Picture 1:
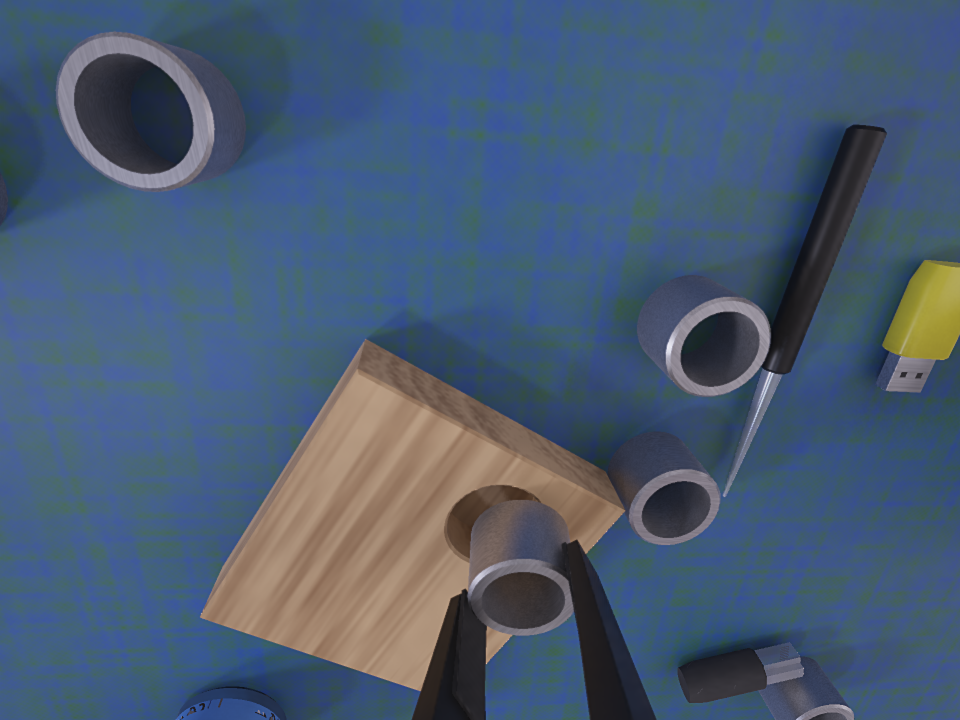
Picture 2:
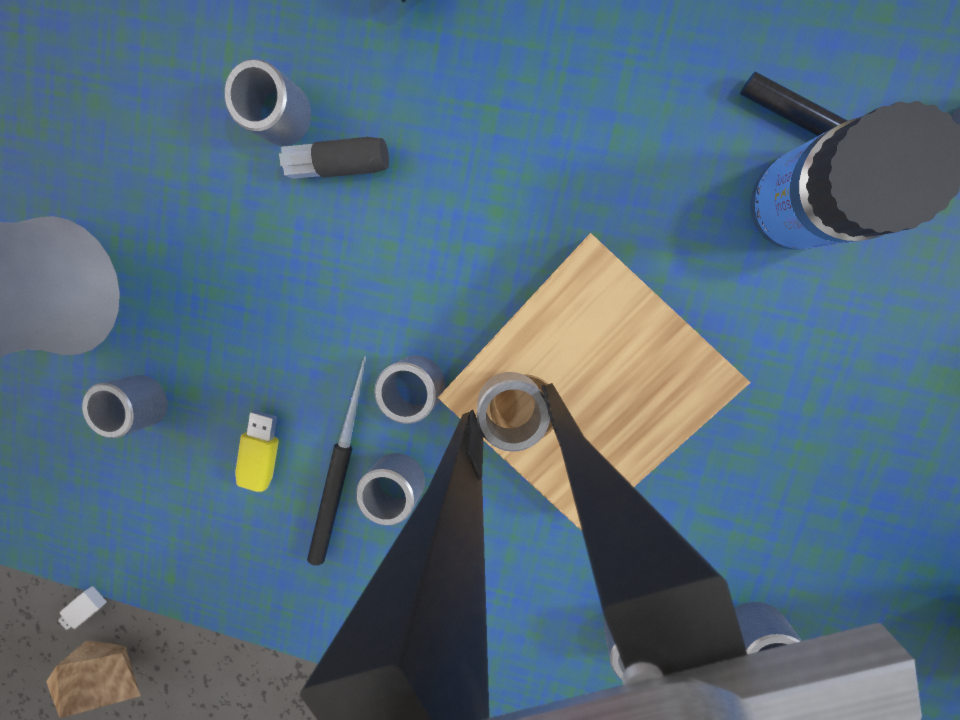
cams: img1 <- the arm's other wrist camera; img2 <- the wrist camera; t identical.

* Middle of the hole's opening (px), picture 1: x=496, y=527
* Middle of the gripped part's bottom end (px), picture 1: x=519, y=537
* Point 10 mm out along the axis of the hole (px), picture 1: x=500, y=553
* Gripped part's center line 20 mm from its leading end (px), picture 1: x=523, y=598
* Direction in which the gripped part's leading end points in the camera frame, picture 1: [0.01, -0.47, 0.89]
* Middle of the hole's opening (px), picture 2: x=524, y=408
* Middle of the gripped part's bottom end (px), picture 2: x=509, y=404
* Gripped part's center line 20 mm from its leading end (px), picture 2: x=513, y=415
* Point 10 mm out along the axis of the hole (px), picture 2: x=523, y=415
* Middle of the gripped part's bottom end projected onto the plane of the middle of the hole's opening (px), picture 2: x=510, y=402
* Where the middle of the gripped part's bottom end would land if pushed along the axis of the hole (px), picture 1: x=518, y=530

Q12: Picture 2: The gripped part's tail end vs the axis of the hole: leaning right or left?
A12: Right

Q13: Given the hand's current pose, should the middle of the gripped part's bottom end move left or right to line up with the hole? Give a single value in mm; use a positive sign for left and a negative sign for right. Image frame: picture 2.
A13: -6.3

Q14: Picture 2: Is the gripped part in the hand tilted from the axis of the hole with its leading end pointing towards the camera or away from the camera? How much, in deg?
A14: Away, 4°

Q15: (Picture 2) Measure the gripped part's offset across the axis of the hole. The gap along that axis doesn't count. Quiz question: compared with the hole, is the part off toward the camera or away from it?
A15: Toward it
